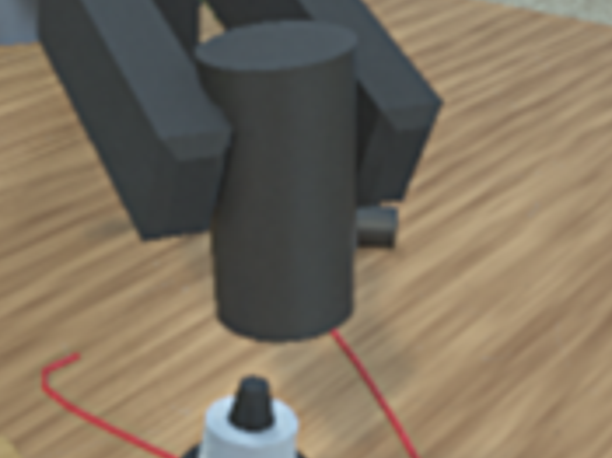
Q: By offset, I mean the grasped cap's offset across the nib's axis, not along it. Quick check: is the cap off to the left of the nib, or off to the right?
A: It's off to the right.

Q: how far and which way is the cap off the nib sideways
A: 3.0 mm right

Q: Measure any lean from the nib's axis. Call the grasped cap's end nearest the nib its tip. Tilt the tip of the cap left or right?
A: Left

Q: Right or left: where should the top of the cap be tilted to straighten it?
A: right

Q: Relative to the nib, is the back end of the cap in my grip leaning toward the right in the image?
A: No

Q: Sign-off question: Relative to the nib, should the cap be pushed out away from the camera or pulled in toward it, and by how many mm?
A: Out away from the camera, 2.4 mm
